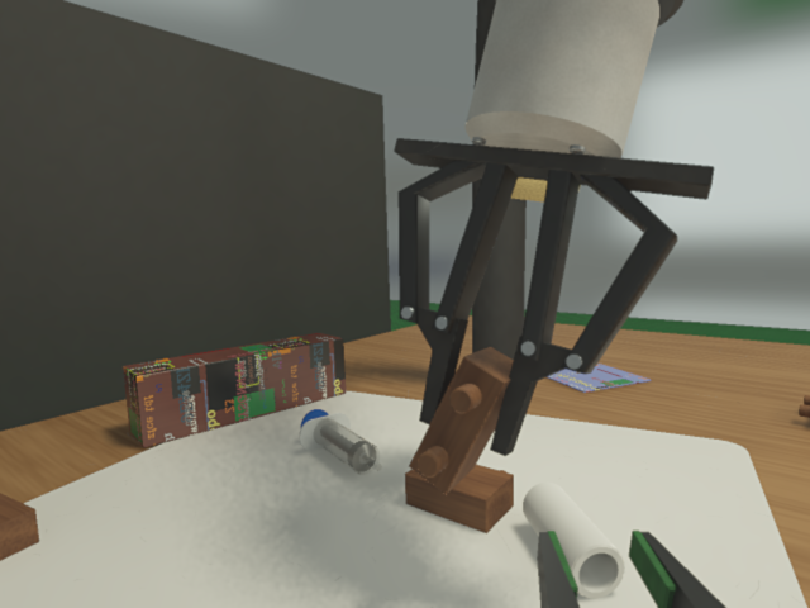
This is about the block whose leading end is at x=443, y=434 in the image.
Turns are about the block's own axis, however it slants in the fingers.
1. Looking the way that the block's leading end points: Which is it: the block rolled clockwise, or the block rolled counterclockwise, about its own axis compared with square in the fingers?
counterclockwise
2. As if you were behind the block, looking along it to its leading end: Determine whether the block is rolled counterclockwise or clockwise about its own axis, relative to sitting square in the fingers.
counterclockwise
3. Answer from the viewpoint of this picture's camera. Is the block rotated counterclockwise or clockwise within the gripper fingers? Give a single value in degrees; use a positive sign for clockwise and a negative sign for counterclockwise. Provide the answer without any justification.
15
